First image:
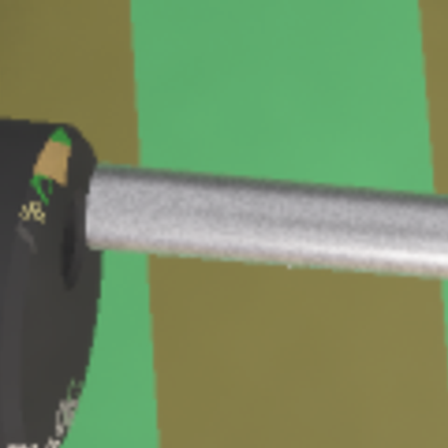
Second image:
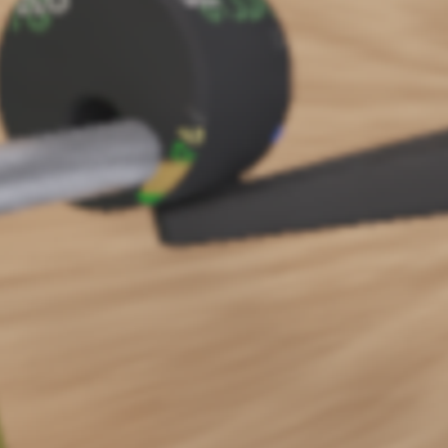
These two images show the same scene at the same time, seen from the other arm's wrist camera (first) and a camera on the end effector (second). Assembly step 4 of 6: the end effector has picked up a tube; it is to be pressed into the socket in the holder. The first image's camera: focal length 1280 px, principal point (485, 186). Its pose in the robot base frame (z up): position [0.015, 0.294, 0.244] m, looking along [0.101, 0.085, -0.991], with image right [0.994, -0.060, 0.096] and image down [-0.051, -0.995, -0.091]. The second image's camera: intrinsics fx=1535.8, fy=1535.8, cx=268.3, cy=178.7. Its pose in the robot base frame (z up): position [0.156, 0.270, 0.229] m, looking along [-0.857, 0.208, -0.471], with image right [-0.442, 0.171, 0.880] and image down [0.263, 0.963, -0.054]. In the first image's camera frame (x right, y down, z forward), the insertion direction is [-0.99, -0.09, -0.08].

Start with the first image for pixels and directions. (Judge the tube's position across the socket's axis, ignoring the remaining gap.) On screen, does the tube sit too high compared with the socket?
Yes
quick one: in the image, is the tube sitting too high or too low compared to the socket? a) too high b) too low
a
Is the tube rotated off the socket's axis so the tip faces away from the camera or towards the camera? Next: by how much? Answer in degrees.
Towards, 1°
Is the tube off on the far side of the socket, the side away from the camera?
No
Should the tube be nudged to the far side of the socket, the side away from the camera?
Yes
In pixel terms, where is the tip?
(96, 205)
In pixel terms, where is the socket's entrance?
(75, 239)
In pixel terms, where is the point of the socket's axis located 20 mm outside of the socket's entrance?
(272, 257)
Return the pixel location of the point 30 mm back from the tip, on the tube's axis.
(407, 233)
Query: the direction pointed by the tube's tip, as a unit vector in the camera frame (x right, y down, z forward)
[-0.99, -0.09, -0.10]
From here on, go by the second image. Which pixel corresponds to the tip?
(133, 153)
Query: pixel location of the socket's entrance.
(92, 131)
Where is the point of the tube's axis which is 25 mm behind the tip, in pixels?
(15, 176)
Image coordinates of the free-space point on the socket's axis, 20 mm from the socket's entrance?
(2, 146)
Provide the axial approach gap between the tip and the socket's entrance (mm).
3.5 mm
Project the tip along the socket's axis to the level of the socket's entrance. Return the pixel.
(147, 150)
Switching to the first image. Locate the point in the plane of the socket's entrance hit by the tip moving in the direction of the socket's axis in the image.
(59, 202)
